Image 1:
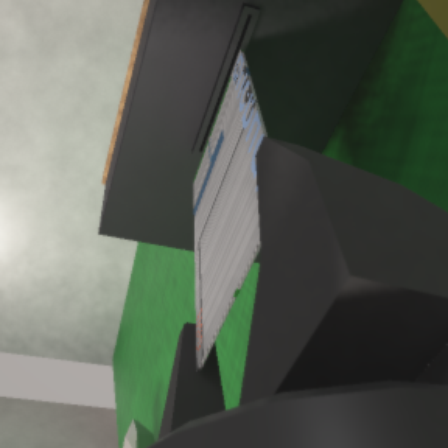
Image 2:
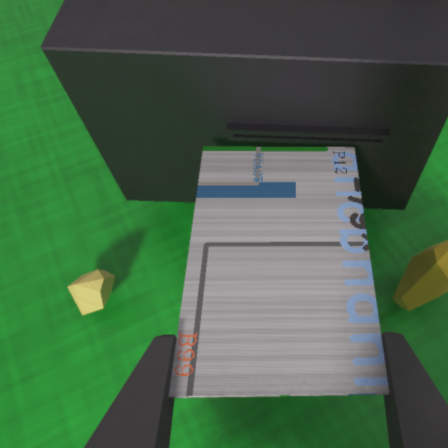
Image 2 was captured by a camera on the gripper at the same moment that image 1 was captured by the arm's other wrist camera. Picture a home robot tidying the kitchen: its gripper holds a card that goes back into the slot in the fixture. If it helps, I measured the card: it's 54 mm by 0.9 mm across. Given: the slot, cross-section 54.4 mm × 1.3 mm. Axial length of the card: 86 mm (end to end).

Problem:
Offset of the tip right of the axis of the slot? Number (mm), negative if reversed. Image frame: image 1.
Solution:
-5
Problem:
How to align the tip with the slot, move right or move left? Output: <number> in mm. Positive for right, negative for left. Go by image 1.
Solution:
5
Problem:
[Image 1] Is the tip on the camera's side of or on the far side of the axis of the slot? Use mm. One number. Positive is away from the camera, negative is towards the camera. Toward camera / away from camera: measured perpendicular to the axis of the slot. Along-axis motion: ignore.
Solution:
9
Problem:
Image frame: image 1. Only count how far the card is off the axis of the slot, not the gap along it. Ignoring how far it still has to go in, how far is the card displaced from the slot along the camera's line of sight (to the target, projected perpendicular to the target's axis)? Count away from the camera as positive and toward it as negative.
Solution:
+9 mm
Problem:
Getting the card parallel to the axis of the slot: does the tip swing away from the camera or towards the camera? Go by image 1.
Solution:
towards
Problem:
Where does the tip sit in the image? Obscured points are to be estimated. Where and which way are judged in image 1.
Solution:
(216, 120)
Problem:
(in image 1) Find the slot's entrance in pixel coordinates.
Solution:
(223, 89)
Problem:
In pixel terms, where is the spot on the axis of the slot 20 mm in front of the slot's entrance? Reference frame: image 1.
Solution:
(229, 116)
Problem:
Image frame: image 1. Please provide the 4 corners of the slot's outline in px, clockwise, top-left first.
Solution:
(247, 17), (251, 18), (202, 149), (199, 149)
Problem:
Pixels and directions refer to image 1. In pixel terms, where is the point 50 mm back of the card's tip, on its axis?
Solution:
(224, 200)
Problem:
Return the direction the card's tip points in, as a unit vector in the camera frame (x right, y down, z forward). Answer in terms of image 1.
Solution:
[0.00, -0.56, 0.83]
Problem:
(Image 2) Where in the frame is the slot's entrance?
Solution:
(308, 138)
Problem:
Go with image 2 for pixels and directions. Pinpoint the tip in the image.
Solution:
(279, 147)
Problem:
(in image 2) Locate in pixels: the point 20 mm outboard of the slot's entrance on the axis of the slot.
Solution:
(307, 181)
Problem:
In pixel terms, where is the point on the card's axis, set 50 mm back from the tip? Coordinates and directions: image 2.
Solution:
(279, 268)
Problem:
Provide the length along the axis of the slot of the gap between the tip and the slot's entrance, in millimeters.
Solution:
5 mm
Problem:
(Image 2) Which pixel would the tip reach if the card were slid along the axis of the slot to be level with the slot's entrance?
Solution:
(279, 137)
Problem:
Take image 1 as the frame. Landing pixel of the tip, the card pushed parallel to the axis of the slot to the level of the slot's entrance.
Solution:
(215, 114)
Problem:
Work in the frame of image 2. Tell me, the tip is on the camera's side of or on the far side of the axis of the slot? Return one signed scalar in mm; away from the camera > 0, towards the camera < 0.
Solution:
0
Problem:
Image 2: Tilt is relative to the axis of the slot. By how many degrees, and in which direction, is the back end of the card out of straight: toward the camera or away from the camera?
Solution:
3.4°, toward the camera
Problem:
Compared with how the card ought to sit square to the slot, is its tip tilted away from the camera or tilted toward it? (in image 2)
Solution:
Away from the camera
